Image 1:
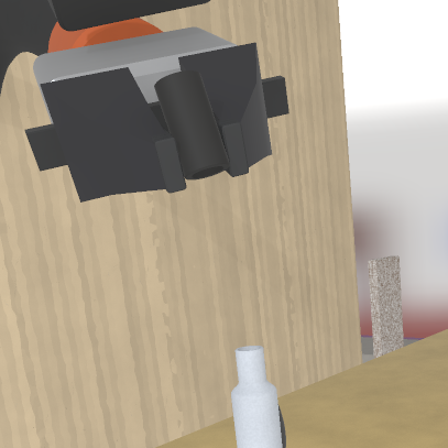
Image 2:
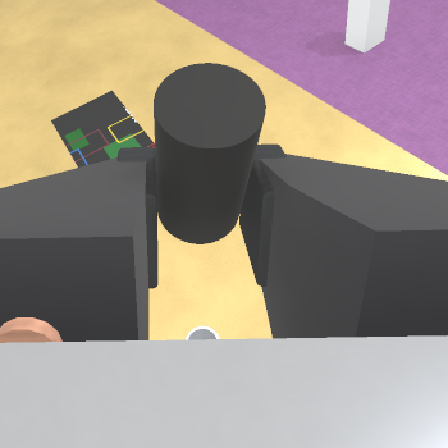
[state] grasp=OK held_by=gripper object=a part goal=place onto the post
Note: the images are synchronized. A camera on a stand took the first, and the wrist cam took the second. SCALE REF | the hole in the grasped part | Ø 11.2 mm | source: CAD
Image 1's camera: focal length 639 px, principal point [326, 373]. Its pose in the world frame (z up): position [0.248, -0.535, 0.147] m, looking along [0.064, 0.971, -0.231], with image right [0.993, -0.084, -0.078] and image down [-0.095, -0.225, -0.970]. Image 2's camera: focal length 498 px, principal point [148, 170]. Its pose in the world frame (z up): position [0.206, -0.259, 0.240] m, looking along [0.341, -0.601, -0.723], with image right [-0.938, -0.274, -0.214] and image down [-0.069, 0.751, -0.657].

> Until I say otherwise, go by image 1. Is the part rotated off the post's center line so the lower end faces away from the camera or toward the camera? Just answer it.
Toward

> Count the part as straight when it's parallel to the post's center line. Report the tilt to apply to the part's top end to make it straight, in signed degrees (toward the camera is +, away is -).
+7°

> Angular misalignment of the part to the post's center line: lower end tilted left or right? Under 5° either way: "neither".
Right

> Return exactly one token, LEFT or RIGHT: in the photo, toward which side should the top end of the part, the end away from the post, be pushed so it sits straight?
RIGHT

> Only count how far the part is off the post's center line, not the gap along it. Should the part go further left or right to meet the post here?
right

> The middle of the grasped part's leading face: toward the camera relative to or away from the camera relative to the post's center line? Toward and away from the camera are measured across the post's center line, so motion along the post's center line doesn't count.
Toward

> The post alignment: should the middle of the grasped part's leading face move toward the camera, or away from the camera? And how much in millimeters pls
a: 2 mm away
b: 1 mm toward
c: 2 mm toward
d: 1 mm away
a
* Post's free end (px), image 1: [249, 348]
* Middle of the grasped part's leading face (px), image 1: [207, 172]
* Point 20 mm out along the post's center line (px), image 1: [243, 292]
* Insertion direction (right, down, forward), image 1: [0.08, 0.97, 0.23]
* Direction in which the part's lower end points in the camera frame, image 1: [0.30, 0.94, 0.14]
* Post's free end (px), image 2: [202, 342]
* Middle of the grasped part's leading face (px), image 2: [198, 207]
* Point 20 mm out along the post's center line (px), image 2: [191, 310]
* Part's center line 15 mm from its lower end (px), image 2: [202, 162]
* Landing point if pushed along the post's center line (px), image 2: [229, 339]
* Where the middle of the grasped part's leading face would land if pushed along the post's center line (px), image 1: [228, 351]
